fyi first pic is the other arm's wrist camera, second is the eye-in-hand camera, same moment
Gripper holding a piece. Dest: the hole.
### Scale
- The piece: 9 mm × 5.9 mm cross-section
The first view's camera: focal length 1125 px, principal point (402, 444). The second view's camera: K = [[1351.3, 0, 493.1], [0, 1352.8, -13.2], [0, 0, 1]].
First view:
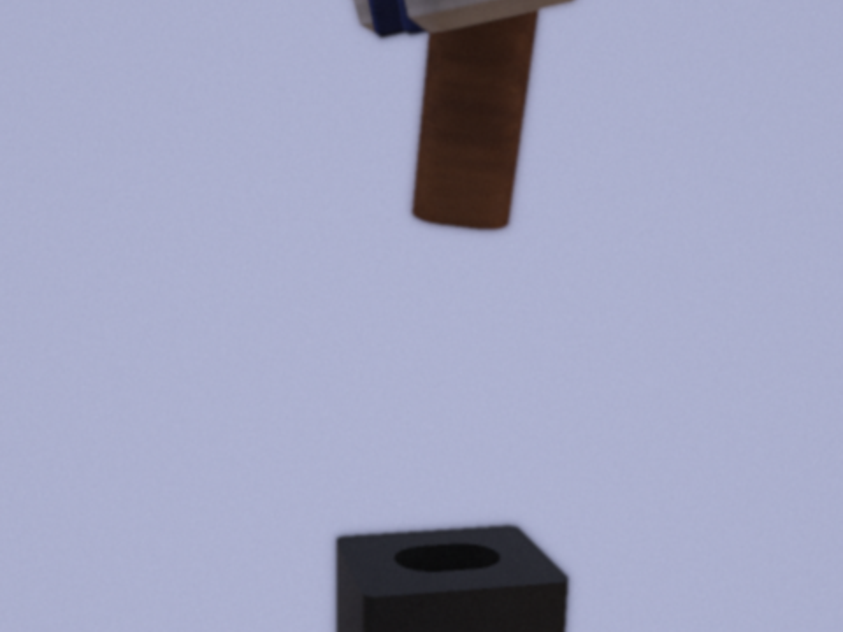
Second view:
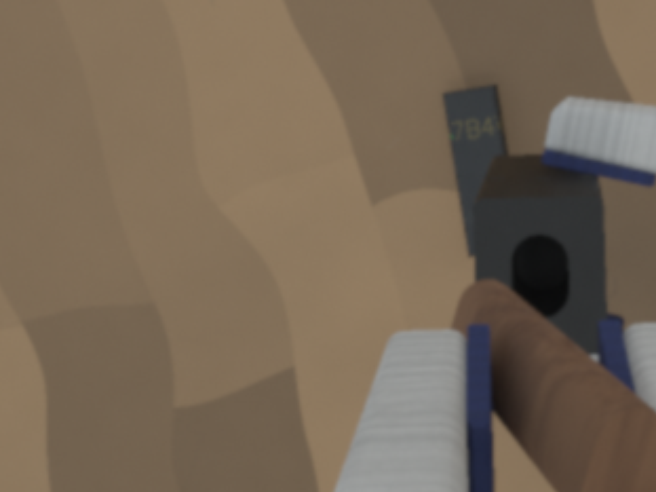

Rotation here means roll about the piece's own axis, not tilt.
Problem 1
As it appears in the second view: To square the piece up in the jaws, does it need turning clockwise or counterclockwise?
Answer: counterclockwise
